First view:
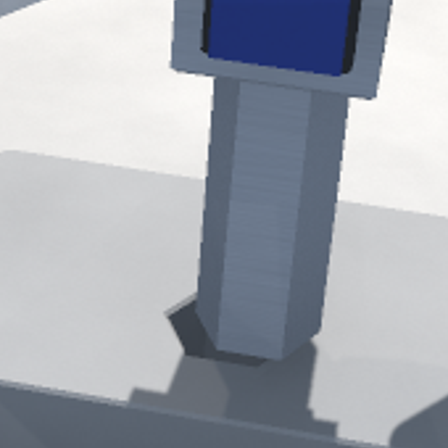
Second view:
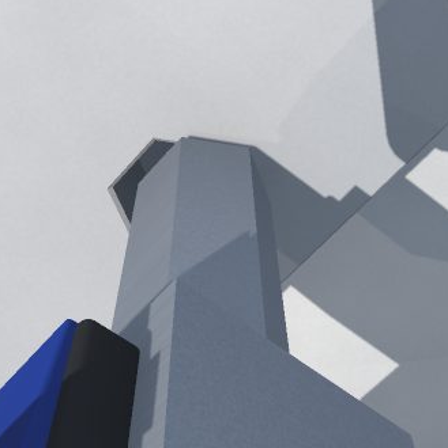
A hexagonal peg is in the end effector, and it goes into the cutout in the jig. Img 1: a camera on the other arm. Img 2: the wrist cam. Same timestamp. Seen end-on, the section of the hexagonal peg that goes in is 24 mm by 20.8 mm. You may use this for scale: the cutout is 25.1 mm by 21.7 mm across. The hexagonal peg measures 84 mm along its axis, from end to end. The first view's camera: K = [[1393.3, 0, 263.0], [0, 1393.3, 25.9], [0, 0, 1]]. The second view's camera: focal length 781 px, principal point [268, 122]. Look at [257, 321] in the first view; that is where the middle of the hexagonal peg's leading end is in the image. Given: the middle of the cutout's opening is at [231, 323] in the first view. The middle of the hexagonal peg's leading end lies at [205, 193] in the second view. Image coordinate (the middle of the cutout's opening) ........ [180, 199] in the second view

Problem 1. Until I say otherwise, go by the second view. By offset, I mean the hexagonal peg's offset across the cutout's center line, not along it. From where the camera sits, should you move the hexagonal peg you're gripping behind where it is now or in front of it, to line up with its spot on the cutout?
Behind
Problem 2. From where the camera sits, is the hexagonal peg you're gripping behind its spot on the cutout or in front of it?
In front
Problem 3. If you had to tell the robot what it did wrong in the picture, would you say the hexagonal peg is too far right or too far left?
I'd say it's too far right.
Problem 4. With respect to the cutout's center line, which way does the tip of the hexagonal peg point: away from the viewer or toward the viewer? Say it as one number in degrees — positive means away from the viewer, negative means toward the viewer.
0
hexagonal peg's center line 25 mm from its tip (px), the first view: [269, 208]
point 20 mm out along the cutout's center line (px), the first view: [239, 235]
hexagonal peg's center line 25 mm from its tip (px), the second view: [203, 275]
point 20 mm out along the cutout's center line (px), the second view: [175, 261]
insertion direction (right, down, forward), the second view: [-0.06, -0.41, 0.91]
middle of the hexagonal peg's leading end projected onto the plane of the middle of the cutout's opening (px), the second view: [205, 185]
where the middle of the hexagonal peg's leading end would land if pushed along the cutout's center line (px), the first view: [256, 333]
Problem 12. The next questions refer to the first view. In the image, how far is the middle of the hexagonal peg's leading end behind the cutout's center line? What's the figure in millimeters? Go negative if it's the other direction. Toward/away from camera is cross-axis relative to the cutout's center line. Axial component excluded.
-2.2
